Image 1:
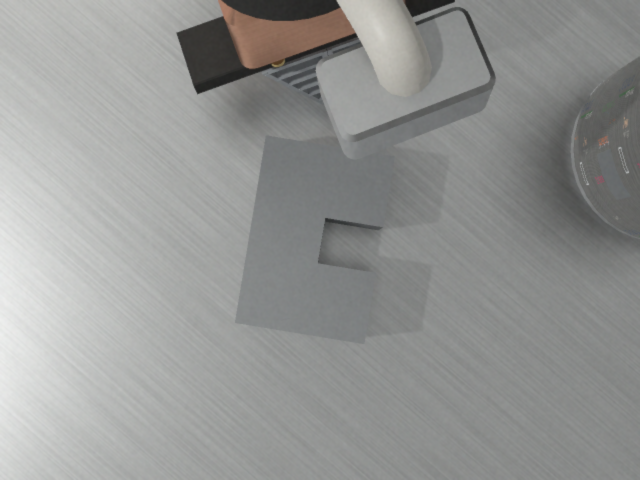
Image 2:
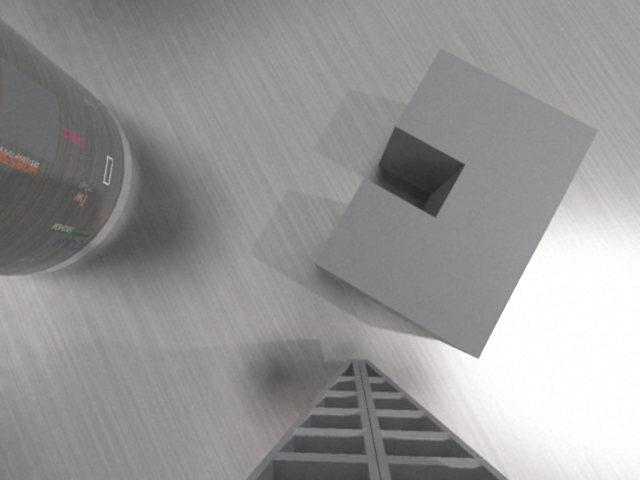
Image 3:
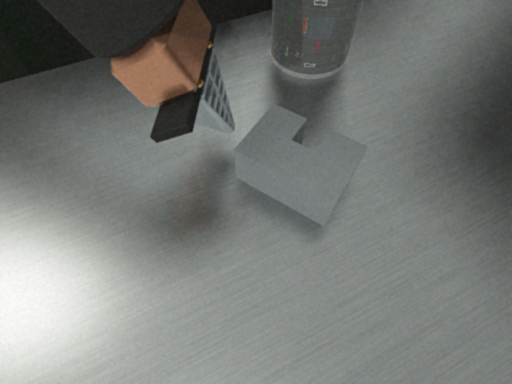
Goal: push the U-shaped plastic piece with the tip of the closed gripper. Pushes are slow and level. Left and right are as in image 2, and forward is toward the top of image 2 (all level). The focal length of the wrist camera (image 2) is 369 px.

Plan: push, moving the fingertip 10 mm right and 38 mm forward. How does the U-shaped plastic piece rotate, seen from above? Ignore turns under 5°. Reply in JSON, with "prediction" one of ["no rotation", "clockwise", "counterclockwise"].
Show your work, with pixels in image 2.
The push goes from (357, 368) to (389, 239).
In image 2, it goes mostly up.
The center of mass is at (444, 211).
The push's line passes left of the center of mass.
Pushing up, left of the center of mass, turns it clockwise.
Answer: {"prediction": "clockwise"}

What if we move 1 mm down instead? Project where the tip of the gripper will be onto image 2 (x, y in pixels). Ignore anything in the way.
(357, 368)

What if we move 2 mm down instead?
(357, 367)
